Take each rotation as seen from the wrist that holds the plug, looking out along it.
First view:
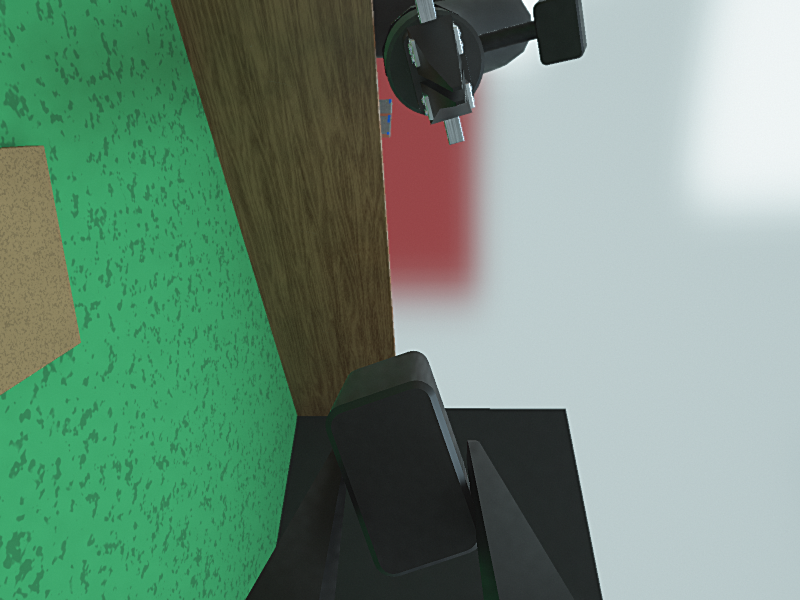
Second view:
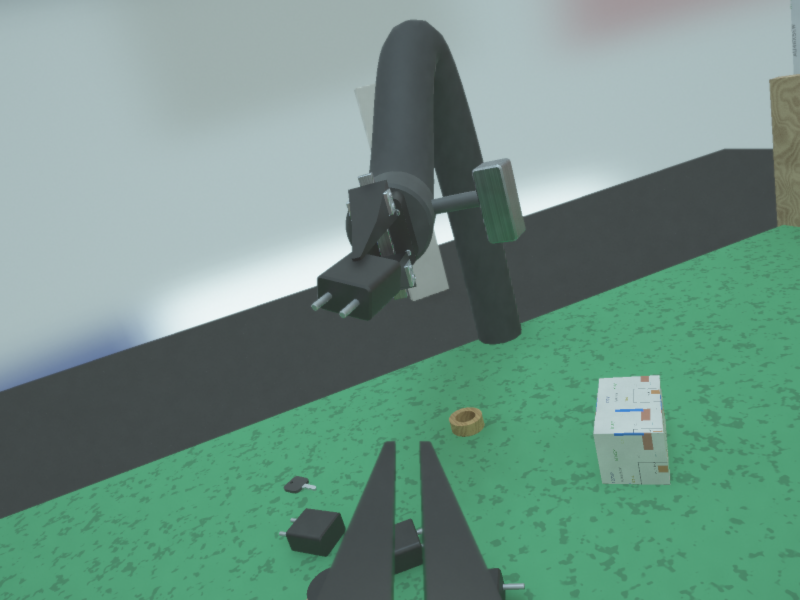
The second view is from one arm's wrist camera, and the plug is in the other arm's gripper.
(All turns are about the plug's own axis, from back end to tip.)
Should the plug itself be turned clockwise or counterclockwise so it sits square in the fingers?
Clockwise
